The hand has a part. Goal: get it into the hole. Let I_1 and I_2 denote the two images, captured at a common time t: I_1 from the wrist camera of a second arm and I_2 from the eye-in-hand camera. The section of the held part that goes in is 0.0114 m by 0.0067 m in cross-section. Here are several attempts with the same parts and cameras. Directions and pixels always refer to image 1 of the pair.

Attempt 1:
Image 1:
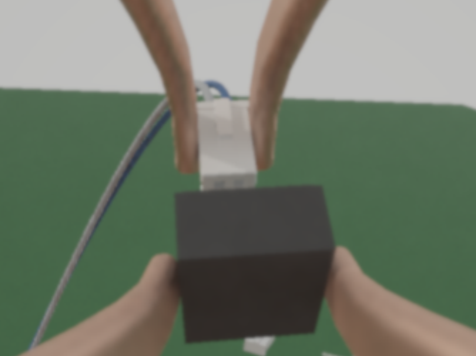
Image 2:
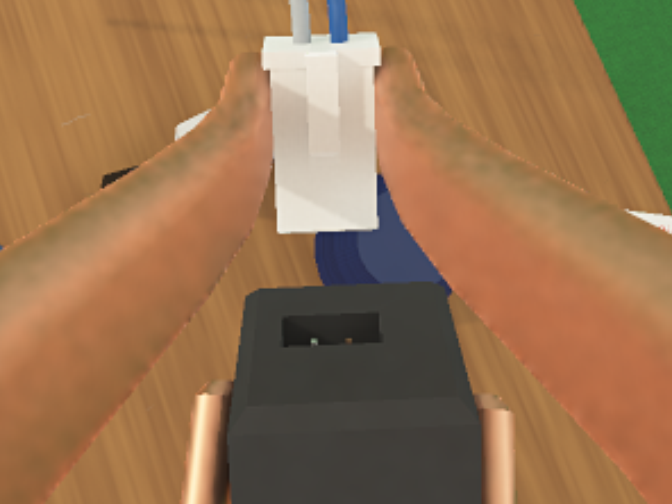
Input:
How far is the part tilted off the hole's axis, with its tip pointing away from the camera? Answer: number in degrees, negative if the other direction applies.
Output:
0
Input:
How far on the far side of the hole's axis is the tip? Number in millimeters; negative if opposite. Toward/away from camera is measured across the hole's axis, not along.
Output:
0.0
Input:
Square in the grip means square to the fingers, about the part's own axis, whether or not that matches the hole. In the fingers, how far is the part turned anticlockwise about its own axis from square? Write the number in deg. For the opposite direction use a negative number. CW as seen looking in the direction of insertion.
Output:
0
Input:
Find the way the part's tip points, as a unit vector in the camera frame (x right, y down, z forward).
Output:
[0.12, 0.81, -0.58]

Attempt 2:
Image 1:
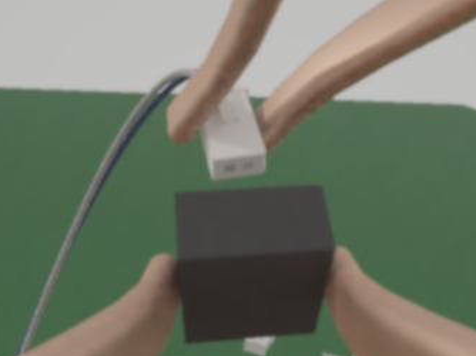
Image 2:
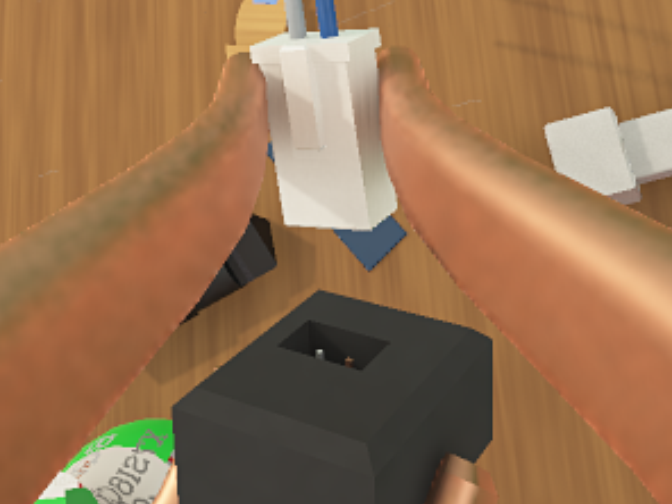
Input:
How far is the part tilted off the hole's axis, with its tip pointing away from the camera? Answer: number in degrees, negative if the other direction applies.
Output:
1
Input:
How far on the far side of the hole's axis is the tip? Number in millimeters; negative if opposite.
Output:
-1.1
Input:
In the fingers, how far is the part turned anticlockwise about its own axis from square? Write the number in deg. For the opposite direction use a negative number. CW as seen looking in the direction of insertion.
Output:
-31
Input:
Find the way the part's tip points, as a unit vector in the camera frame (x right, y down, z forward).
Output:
[0.24, 0.79, -0.56]

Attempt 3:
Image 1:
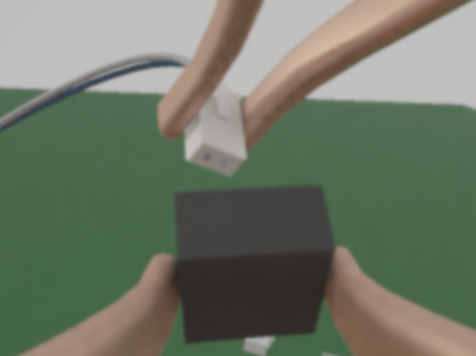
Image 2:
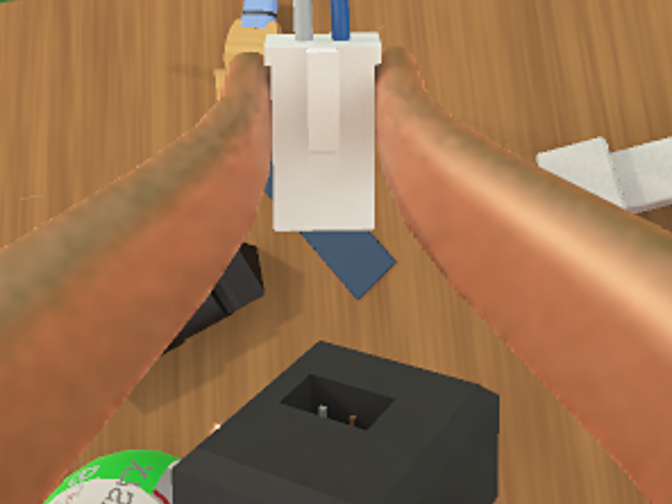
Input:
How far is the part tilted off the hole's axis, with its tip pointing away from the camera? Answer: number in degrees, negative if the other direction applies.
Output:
-1
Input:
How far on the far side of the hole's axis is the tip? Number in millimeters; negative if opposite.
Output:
1.1
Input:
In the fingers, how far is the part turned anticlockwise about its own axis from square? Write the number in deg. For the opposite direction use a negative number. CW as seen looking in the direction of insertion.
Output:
0
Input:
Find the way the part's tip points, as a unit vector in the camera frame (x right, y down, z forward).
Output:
[0.11, 0.80, -0.60]

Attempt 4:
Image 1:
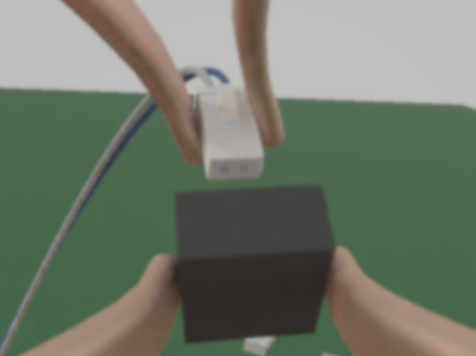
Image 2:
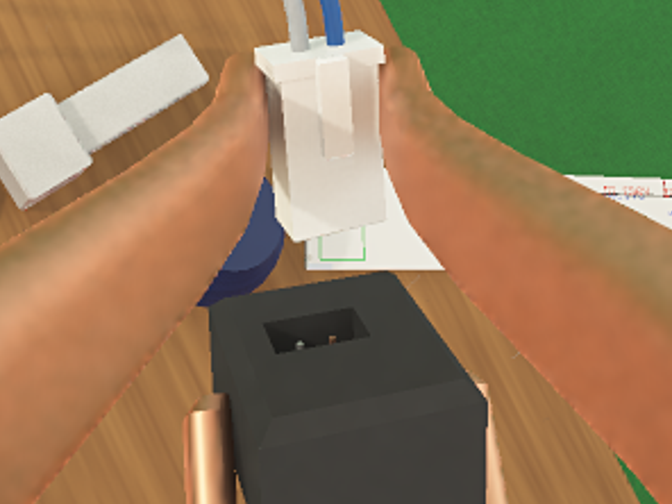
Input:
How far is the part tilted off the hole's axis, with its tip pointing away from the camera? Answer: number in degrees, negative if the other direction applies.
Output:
0
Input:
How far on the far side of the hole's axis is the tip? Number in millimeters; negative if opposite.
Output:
-2.6
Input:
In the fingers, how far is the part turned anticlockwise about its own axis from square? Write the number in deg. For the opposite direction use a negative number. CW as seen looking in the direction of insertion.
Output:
19
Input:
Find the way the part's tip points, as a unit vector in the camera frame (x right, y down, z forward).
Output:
[0.16, 0.80, -0.57]
